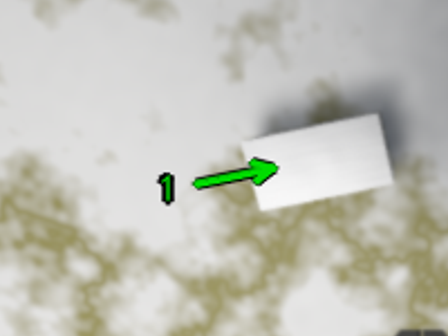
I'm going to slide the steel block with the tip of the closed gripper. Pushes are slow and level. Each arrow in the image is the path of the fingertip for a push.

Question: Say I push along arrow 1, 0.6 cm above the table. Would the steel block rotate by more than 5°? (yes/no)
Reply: no
